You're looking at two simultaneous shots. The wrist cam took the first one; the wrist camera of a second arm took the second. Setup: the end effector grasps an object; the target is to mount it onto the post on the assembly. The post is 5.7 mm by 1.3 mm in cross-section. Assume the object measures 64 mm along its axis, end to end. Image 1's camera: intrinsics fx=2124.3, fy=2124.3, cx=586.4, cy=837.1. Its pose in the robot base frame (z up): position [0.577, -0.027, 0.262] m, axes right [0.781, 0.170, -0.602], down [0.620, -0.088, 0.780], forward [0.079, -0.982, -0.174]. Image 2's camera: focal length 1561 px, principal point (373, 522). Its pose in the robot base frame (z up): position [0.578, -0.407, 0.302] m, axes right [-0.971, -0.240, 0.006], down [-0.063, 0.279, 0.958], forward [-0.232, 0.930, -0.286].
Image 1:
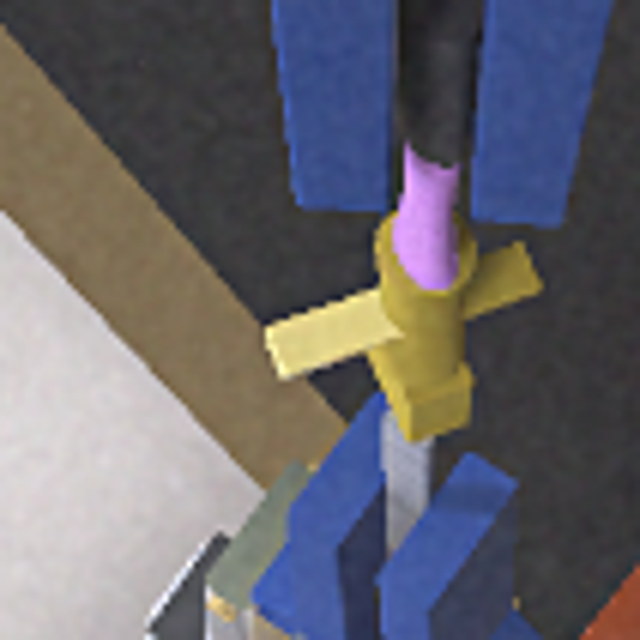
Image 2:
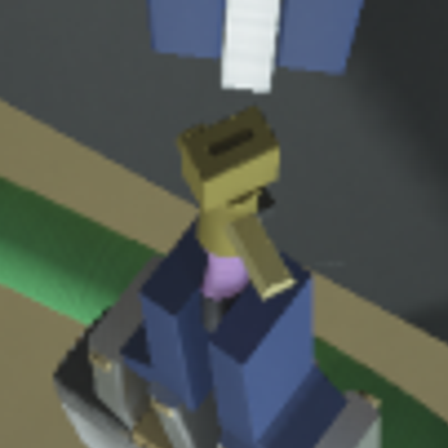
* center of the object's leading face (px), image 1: (417, 387)
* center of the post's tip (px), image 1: (407, 428)
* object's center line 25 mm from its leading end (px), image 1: (425, 264)
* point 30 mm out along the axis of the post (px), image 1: (406, 314)
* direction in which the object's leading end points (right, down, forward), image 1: [-0.10, 0.23, 0.97]
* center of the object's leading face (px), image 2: (230, 142)
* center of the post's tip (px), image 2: (245, 84)
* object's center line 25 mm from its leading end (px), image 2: (228, 222)
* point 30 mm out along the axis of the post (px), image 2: (234, 205)
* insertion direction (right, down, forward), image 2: [0.13, -0.28, -0.95]
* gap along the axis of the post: 13.6 mm
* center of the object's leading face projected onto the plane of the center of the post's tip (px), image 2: (235, 83)
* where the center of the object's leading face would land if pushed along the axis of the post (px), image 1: (417, 434)
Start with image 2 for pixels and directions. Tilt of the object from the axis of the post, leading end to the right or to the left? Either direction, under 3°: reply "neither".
neither
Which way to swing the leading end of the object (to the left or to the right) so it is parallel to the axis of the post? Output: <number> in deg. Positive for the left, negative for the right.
-1.1
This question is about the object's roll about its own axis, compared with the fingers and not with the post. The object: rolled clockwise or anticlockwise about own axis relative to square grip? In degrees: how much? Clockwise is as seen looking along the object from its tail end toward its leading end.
25.7° anticlockwise
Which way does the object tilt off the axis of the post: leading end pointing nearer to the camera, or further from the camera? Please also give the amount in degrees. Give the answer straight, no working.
4.0° nearer
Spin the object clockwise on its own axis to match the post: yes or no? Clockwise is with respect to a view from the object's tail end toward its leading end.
no
